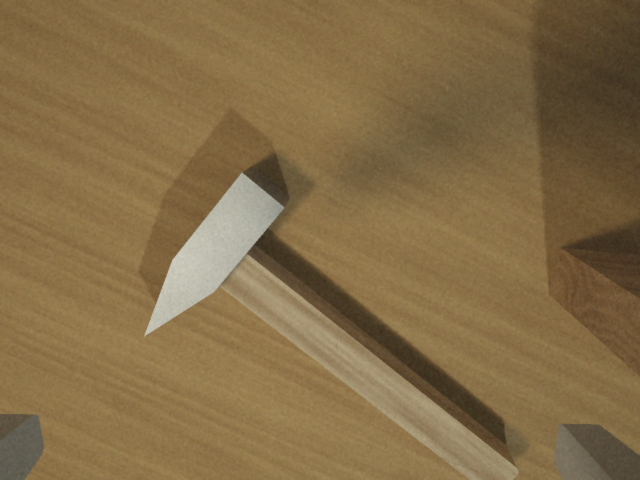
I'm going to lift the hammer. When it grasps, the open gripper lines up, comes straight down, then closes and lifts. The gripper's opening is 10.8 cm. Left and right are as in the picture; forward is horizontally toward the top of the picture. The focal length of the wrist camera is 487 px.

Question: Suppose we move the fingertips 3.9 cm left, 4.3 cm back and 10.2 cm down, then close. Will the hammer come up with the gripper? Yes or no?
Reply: No

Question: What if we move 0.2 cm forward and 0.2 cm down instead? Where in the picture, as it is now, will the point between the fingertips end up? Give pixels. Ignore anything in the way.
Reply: (294, 421)

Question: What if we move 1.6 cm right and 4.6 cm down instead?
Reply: (362, 336)
